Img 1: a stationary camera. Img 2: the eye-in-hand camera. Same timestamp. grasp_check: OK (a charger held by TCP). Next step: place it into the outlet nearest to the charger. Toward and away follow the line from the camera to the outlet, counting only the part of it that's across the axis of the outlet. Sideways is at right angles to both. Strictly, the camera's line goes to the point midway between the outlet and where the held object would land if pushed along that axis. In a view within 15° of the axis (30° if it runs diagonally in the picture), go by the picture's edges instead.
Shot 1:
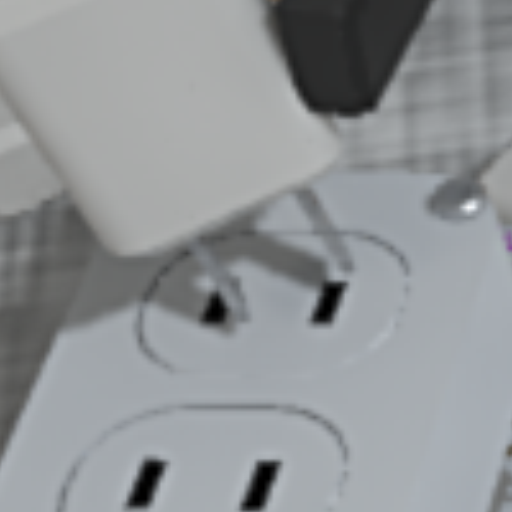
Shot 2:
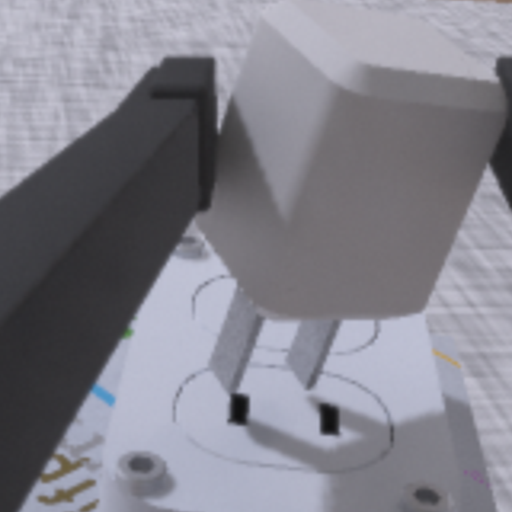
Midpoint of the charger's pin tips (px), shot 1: (293, 284)
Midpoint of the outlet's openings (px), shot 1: (274, 302)
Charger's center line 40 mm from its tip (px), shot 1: (120, 15)
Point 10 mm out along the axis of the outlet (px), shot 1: (249, 241)
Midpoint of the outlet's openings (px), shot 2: (284, 414)
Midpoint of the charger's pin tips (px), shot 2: (260, 379)
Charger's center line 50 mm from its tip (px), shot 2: (385, 57)
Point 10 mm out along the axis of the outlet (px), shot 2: (293, 351)
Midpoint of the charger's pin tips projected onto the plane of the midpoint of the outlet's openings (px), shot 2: (257, 405)
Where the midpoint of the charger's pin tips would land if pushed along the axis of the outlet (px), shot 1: (304, 310)

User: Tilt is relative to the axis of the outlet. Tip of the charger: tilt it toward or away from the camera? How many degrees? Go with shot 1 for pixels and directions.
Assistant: Away, 8°

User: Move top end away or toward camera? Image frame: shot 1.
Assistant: toward

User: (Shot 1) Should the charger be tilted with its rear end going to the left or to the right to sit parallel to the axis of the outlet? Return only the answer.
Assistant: Right

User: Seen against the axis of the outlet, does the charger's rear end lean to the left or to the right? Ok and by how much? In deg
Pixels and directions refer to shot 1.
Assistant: Left, 9°

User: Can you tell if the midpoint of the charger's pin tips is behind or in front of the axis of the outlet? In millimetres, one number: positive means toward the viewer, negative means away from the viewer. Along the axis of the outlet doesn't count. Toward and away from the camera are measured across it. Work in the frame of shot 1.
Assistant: 3.0

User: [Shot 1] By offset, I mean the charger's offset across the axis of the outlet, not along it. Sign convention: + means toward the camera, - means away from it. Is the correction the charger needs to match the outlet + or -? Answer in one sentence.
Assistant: The correction is -.

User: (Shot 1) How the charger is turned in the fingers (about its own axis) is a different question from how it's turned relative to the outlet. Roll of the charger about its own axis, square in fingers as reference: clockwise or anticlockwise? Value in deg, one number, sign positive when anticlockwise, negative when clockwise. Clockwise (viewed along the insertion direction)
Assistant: 29

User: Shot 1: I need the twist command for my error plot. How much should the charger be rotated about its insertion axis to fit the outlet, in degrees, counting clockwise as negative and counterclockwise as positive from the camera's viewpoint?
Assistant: -29°
